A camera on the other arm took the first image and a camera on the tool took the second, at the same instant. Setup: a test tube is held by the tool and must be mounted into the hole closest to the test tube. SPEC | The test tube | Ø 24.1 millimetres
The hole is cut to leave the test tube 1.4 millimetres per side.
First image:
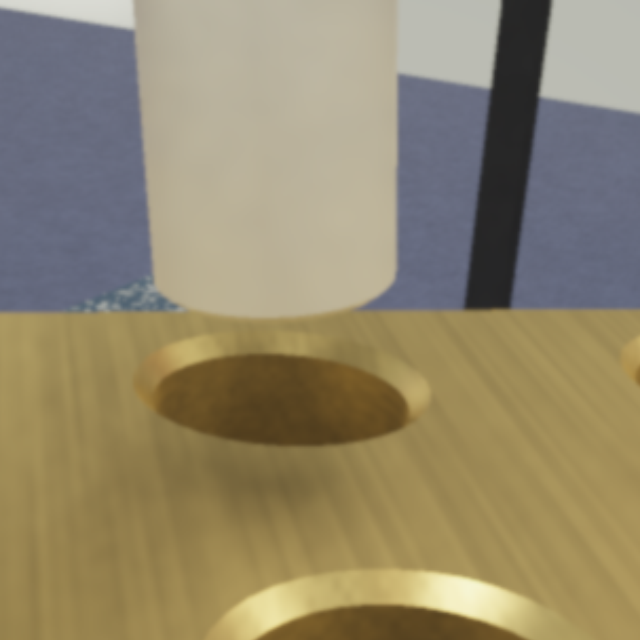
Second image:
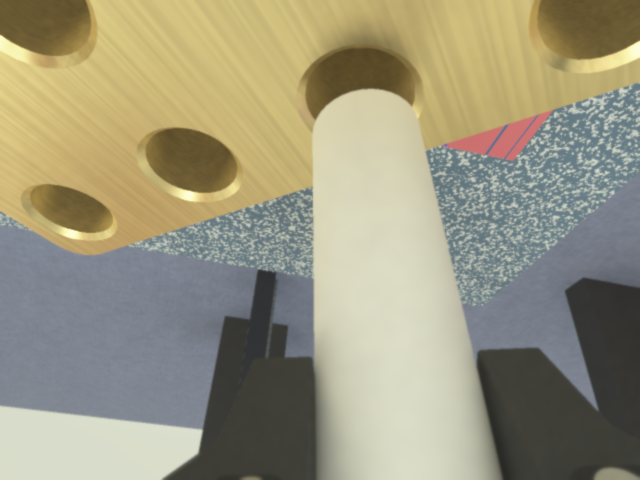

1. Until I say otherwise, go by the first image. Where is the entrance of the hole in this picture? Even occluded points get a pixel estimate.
[282, 383]

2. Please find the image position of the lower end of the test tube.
[275, 283]

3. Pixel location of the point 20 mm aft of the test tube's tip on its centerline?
[268, 79]

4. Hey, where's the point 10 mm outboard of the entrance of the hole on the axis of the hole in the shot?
[287, 291]

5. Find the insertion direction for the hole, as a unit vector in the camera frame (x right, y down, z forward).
[-0.06, 0.89, 0.46]

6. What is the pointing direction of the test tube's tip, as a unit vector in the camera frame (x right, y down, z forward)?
[0.03, 0.87, 0.48]

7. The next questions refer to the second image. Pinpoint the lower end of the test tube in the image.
[365, 132]

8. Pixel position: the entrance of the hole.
[359, 102]

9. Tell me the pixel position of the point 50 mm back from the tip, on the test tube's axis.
[388, 330]

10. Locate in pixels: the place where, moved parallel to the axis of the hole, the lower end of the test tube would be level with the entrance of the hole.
[365, 102]

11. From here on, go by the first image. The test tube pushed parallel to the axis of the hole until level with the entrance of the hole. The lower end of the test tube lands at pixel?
[269, 381]

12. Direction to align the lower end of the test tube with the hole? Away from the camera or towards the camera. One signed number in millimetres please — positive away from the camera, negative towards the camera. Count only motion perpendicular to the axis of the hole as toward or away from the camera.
-0.3

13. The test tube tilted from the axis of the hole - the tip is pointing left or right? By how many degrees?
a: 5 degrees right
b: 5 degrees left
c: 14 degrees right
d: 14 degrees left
a

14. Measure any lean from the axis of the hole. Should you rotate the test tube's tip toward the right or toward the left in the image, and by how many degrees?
Toward the left, 5°

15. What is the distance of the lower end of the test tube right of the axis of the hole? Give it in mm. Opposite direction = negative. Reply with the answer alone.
-1.3

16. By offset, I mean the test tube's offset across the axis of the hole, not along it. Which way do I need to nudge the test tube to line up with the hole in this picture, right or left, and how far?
Right, 1.3 mm

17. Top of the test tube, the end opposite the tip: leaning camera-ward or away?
Camera-ward

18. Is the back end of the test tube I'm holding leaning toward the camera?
Yes.
